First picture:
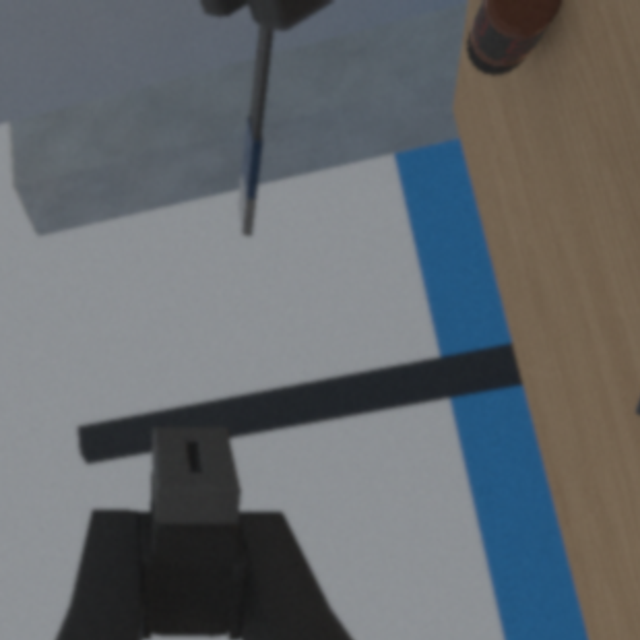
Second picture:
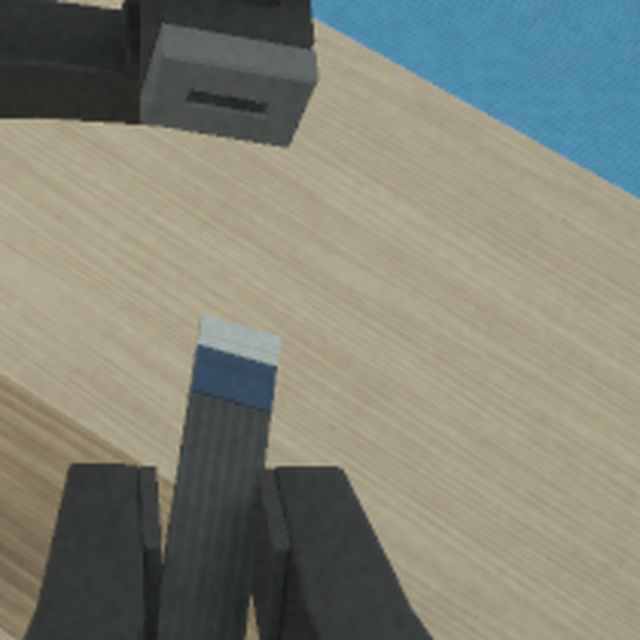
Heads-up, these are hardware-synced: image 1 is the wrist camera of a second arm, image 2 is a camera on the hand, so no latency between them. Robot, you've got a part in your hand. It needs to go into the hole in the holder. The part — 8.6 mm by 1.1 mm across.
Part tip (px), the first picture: [244, 220]
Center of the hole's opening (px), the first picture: [194, 455]
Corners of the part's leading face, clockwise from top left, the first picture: [238, 206], [247, 206], [252, 236], [242, 235]
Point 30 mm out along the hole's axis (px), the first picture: [210, 212]
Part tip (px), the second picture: [240, 329]
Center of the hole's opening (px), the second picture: [228, 104]
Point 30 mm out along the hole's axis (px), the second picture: [238, 310]
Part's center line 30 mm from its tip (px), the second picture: [207, 571]
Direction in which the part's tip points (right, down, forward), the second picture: [0.16, -0.84, 0.52]
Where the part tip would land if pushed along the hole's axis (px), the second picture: [229, 133]
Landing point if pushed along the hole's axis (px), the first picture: [225, 450]

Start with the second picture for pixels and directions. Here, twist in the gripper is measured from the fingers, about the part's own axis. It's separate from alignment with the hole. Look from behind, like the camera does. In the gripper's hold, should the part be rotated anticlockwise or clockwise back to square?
It should be rotated anticlockwise by 13.5 degrees.

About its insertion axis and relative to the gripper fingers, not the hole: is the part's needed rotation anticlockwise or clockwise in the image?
anticlockwise

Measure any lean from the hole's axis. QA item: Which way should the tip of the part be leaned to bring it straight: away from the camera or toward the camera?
The tip should be leaned 2.4° toward the camera.

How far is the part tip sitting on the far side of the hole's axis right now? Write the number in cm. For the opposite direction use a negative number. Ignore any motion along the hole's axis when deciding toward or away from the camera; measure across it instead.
0.43

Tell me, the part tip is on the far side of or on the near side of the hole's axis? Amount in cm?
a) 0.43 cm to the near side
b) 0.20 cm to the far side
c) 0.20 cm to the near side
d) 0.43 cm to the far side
d

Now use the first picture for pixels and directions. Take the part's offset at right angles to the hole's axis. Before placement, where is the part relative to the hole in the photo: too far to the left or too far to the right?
It's too far to the right.

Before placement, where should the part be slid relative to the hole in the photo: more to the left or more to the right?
It should be slid more to the left.
